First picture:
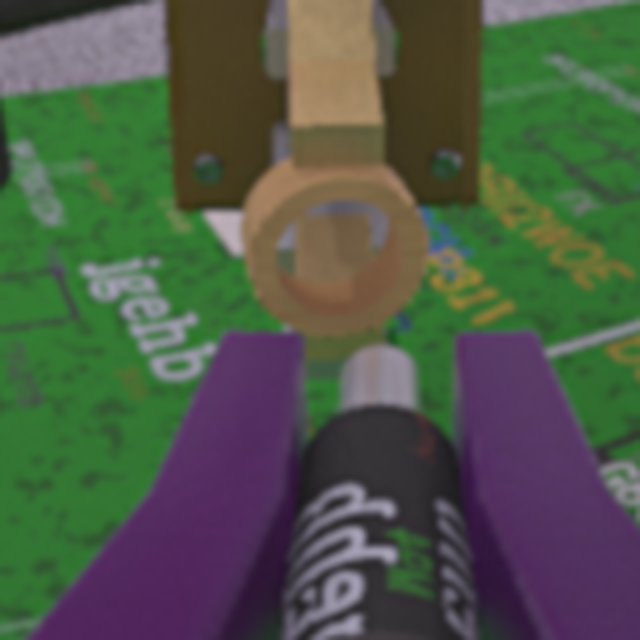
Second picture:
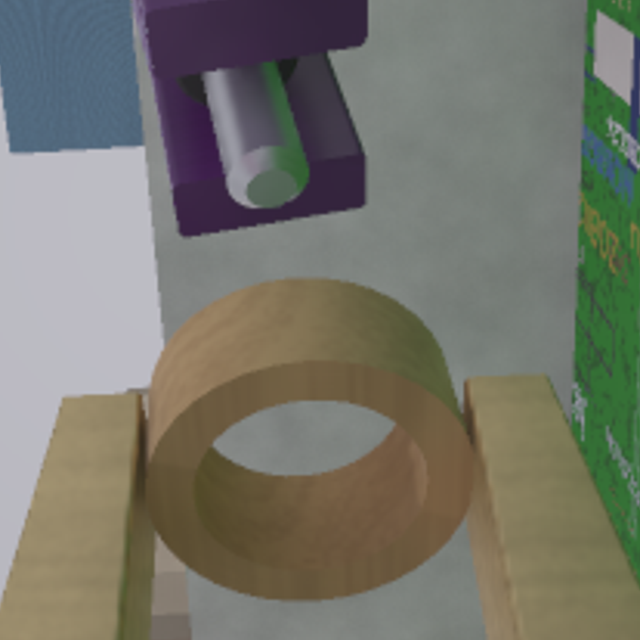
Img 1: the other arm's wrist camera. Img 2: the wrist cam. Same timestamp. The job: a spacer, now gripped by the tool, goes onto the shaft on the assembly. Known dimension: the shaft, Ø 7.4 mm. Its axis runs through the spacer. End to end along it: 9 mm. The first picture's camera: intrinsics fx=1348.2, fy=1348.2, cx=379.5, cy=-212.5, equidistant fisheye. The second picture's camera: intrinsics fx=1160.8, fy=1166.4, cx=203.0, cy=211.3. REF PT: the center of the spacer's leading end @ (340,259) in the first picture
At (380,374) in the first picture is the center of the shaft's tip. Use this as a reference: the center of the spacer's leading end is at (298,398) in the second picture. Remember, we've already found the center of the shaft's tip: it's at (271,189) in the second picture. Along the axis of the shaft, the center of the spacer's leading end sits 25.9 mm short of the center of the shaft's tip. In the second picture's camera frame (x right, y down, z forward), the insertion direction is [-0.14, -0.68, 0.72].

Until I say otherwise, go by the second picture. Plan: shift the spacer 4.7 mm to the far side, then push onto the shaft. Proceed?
No. Tilt the spacer's rear end 4 deg right and 13 deg to the far side, pivoting on its leading end. Then make that move, and push it straight on.
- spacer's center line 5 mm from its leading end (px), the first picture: (332,241)
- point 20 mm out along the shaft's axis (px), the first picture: (380,298)
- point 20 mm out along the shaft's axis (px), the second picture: (318,365)
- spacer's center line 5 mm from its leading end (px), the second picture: (305,448)
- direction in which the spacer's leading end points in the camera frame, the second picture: [-0.02, -0.53, 0.85]
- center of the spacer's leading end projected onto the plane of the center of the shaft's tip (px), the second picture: (238,155)
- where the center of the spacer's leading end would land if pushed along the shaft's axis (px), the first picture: (332,350)
